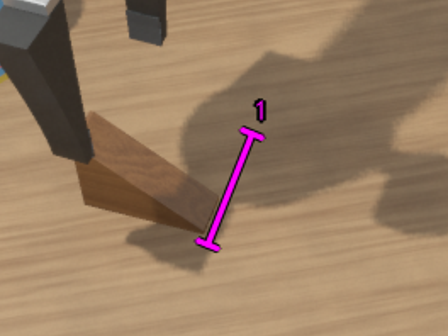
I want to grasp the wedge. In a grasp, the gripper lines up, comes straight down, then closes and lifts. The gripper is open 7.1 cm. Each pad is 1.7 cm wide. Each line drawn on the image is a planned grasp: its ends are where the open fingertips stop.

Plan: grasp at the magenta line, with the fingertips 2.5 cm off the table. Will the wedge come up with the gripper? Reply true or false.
false
